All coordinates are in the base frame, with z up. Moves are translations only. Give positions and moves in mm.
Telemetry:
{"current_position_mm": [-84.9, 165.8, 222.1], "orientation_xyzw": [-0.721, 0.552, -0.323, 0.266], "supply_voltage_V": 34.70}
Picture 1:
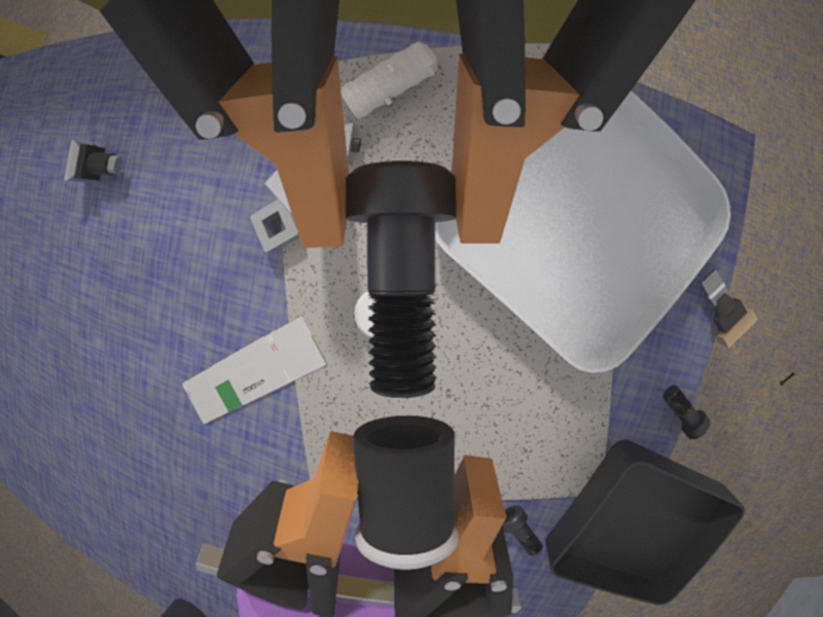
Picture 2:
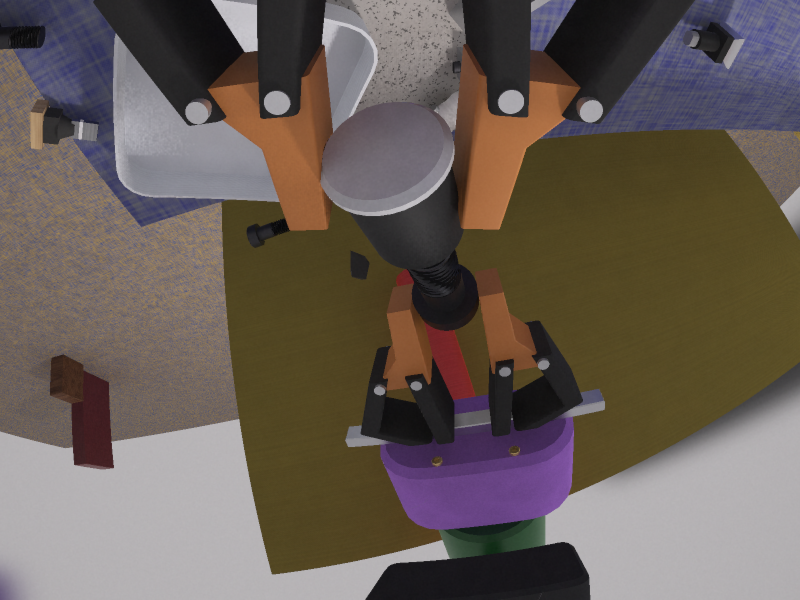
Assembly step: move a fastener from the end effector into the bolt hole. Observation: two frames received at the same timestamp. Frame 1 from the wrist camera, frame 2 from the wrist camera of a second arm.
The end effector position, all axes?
[-84.9, 165.8, 222.1]

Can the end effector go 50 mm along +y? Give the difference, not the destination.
[0.0, 50.0, 0.0]
